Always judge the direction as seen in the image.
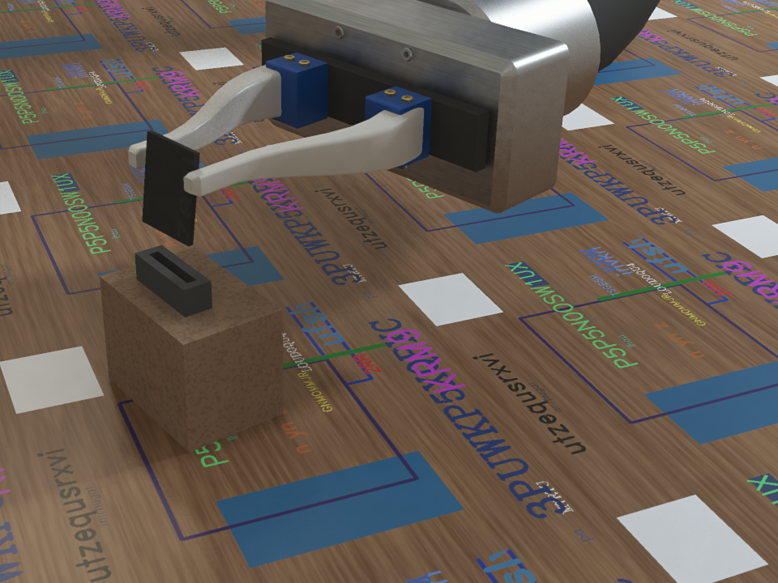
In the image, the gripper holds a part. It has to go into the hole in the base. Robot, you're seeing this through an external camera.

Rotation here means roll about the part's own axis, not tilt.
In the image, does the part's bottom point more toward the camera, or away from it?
Away
